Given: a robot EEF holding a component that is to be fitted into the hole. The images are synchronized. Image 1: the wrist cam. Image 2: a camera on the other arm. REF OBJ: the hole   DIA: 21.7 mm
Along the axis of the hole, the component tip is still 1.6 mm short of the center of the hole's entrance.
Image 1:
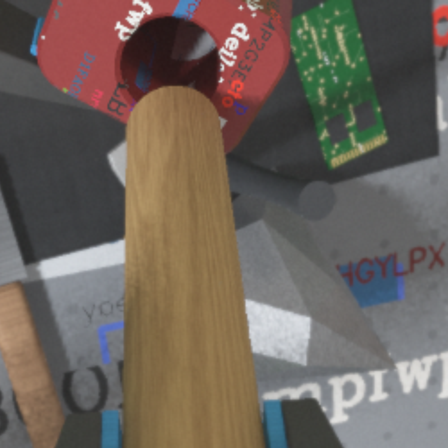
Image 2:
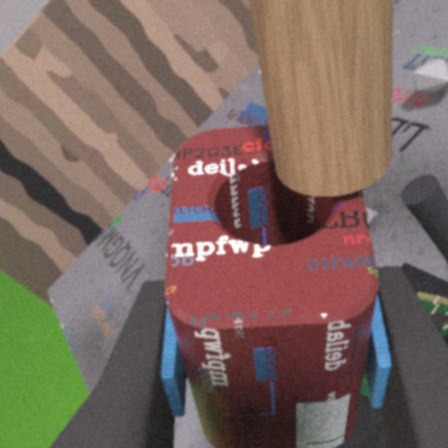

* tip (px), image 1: [173, 132]
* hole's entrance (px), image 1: [170, 71]
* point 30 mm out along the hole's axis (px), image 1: [153, 148]
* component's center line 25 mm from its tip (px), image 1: [177, 192]
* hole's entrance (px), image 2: [273, 196]
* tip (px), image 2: [332, 159]
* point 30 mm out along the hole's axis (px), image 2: [267, 38]
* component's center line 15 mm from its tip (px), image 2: [326, 83]
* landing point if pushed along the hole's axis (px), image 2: [332, 166]
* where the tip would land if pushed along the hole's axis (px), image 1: [174, 128]
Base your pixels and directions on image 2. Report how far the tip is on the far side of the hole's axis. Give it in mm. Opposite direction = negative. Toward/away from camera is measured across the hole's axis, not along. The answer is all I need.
7.6
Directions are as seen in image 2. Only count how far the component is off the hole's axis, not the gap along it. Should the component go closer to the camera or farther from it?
Closer
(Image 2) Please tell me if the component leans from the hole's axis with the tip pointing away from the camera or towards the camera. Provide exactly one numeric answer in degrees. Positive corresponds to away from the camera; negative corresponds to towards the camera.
-5.3
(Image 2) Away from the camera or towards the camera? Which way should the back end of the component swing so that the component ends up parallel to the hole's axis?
towards
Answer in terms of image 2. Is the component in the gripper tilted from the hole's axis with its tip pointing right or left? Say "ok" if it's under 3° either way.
right
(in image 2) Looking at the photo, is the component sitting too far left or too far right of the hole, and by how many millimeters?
Too far right, 10.6 mm
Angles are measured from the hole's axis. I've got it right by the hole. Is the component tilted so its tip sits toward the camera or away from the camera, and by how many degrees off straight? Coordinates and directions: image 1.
Tip away from the camera, 3.9°
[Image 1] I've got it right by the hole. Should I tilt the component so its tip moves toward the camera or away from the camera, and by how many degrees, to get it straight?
Tip toward the camera, 3.9°
